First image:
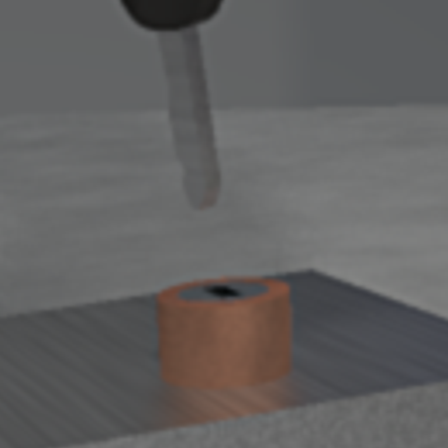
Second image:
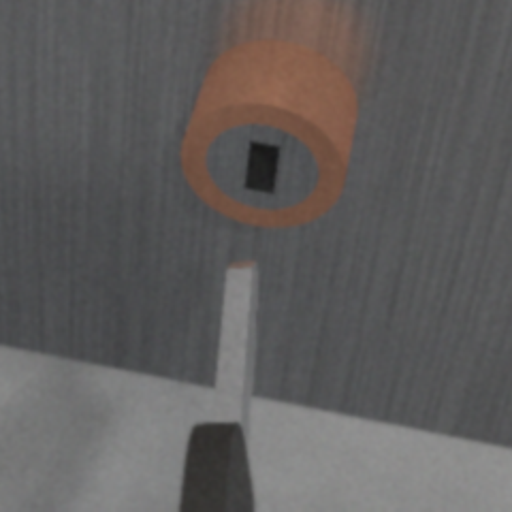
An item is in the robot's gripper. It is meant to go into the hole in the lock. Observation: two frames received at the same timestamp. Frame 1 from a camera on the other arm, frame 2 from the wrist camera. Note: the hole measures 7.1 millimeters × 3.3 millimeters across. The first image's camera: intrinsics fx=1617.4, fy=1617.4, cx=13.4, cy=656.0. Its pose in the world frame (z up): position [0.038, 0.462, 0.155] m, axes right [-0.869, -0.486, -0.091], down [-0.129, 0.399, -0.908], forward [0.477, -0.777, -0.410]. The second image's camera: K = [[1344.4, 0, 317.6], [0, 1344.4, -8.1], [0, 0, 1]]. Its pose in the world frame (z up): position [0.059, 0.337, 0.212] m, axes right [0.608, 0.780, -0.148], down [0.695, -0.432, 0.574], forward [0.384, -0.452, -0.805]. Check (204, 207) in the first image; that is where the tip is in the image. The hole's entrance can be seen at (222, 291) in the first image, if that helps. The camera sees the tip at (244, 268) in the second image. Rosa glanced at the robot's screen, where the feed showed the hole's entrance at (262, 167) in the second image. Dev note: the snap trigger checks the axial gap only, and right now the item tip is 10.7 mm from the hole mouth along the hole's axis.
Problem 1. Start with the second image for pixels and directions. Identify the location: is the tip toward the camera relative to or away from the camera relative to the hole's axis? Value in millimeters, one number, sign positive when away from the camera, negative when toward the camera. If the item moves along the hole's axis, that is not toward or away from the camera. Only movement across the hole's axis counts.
4.0
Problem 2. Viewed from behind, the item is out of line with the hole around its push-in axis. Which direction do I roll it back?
Clockwise
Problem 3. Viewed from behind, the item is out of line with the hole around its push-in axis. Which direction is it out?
Counterclockwise
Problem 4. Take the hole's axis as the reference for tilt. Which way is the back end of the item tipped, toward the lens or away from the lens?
Toward the lens
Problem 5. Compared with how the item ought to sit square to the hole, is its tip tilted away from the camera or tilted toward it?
Away from the camera
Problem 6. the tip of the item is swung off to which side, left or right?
left
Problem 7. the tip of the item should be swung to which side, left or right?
right
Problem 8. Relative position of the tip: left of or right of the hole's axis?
right
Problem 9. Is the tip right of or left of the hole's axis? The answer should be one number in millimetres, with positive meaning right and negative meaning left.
0.9
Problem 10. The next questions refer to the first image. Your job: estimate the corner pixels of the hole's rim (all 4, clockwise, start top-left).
(201, 289), (223, 285), (244, 294), (221, 298)
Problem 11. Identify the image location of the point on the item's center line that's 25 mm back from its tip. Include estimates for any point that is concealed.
(173, 11)
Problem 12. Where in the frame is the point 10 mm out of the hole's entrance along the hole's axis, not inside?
(219, 216)
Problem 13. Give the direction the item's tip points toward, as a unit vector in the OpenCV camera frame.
[0.21, 0.87, 0.45]
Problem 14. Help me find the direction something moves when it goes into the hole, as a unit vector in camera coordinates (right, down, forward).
[0.09, 0.91, 0.41]
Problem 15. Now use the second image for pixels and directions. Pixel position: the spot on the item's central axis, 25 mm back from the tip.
(227, 480)
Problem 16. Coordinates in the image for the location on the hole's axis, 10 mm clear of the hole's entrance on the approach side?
(244, 234)
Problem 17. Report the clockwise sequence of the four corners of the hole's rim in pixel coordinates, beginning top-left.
(250, 140), (280, 146), (273, 193), (244, 188)
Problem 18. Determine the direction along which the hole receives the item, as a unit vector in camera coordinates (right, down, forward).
[0.15, -0.57, 0.81]
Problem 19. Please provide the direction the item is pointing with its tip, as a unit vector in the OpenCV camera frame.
[0.02, -0.58, 0.82]
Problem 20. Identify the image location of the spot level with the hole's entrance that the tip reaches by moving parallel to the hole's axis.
(263, 195)
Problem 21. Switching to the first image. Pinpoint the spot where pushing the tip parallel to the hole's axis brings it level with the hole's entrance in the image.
(207, 287)
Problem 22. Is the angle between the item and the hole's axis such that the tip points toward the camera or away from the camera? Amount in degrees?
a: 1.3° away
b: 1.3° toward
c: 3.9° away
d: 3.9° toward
c
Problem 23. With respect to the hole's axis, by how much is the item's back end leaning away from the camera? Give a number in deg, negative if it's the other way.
-3.9
